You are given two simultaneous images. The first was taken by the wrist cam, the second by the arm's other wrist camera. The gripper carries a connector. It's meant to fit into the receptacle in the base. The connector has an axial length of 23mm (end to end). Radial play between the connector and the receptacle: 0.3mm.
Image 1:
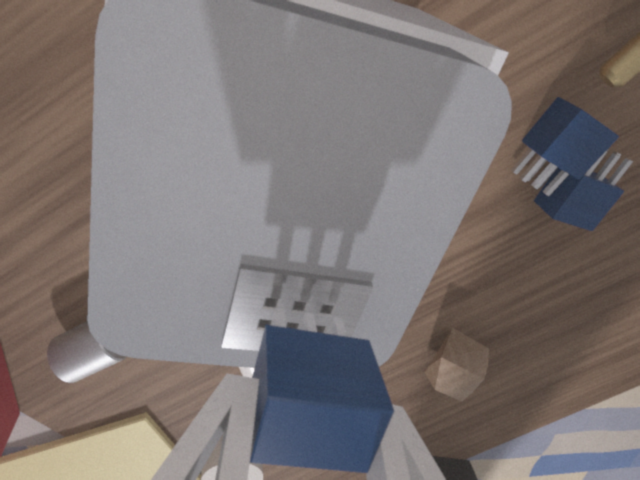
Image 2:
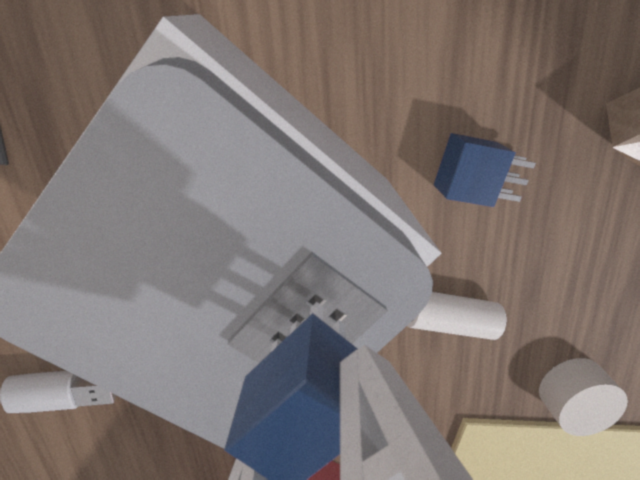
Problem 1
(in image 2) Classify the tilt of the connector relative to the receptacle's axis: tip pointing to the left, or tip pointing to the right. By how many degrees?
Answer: Right, 8°
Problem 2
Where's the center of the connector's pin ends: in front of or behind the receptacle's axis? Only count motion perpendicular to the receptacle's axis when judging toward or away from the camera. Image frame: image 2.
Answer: In front
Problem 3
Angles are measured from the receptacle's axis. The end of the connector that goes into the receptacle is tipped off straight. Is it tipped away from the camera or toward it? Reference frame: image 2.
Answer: away
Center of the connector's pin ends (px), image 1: (304, 329)
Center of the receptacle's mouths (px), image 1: (296, 317)
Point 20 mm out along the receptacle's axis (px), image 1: (309, 415)
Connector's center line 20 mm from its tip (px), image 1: (318, 419)
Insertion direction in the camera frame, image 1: [-0.13, -0.55, 0.82]
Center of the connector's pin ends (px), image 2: (308, 334)
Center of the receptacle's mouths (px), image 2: (307, 327)
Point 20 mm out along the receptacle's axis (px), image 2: (319, 413)
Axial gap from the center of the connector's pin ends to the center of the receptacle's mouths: 3.7 mm
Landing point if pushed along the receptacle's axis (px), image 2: (306, 321)
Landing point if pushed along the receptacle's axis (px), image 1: (302, 314)
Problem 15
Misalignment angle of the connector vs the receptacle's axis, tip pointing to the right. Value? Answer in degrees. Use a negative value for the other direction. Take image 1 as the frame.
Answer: 0
